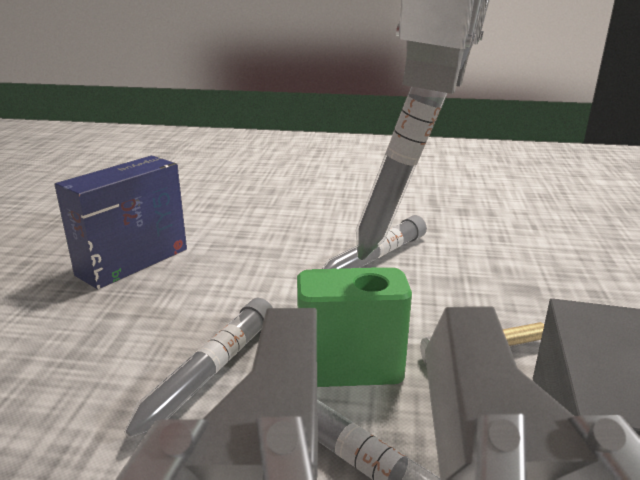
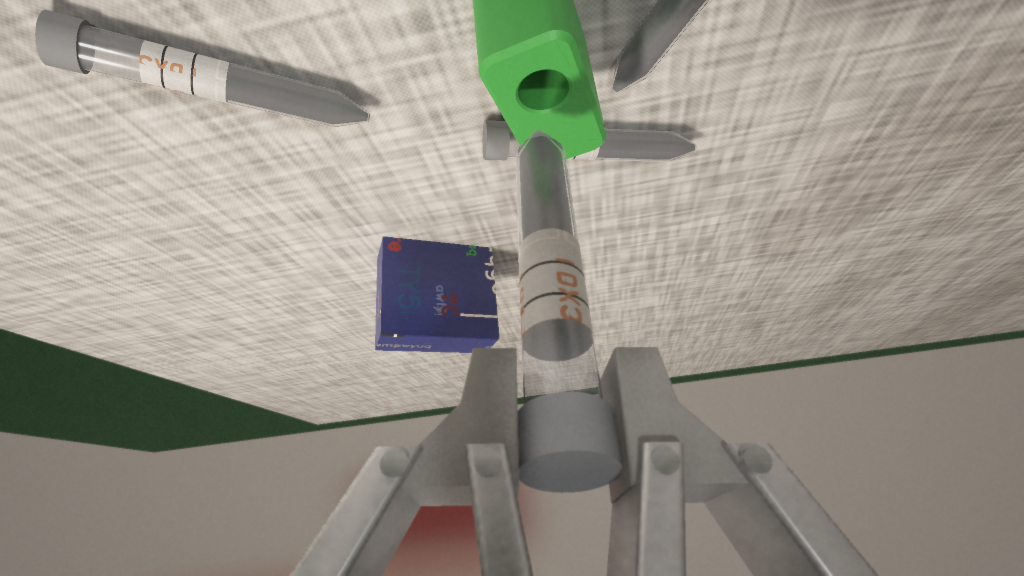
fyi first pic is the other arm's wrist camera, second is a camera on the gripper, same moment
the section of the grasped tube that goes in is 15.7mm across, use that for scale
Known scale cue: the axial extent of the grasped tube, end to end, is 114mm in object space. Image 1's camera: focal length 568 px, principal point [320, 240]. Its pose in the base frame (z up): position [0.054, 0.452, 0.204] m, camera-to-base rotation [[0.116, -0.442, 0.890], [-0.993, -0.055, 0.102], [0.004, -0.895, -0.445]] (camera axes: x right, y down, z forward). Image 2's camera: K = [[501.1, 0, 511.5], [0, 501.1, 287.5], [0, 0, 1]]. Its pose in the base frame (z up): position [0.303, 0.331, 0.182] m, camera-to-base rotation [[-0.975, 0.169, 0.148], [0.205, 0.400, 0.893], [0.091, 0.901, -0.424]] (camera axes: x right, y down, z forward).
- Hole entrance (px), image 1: [371, 282]
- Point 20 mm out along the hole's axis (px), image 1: [373, 247]
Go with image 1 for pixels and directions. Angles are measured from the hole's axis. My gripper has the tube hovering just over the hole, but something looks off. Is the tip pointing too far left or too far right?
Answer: Too far left.
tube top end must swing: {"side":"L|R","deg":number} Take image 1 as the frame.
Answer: {"side":"L","deg":17.6}
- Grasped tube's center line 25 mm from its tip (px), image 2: [542, 179]
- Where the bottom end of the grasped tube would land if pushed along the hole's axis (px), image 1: [360, 277]
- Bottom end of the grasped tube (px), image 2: [538, 134]
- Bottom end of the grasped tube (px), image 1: [360, 257]
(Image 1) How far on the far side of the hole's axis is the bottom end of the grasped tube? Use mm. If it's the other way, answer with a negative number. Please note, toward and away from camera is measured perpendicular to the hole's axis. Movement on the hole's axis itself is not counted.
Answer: 4
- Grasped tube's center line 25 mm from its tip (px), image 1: [378, 215]
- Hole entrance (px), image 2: [543, 92]
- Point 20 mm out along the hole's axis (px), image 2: [551, 139]
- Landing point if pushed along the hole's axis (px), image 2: [534, 108]
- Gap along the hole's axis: 12 mm
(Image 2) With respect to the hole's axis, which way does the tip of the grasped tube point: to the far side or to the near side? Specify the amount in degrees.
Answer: 17.5° to the far side
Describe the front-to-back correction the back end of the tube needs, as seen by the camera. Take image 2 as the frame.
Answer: Leaning away from the camera
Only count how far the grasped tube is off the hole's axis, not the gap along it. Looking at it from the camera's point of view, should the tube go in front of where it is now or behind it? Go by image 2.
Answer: front
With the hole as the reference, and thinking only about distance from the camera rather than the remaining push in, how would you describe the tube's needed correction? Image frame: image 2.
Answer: Closer to the camera
